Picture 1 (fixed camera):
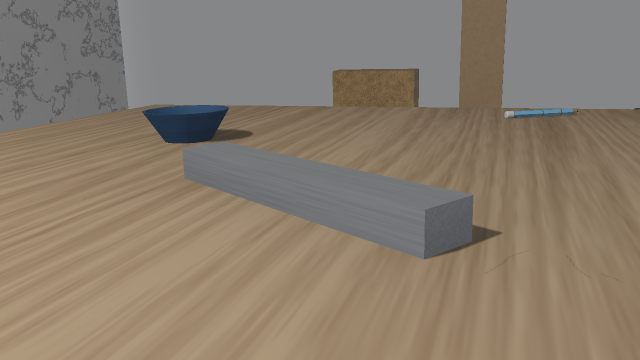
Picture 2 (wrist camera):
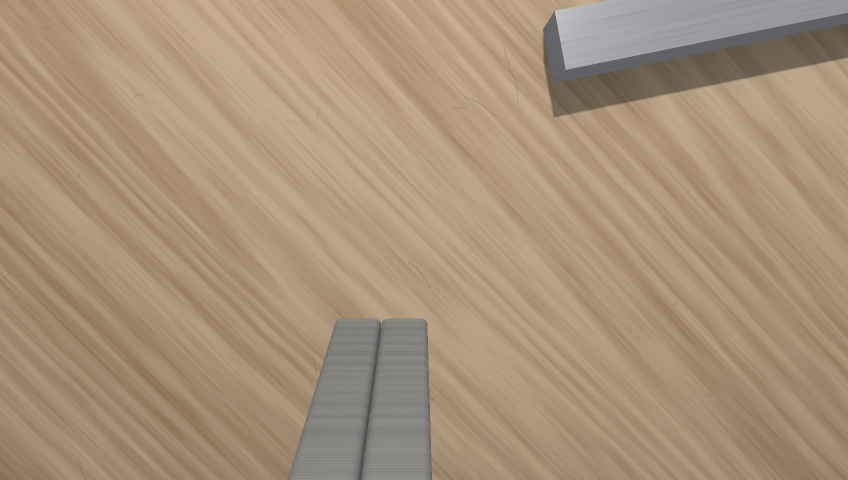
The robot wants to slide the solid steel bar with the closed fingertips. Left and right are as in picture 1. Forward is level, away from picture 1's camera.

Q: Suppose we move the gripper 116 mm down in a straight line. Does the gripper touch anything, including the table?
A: No.
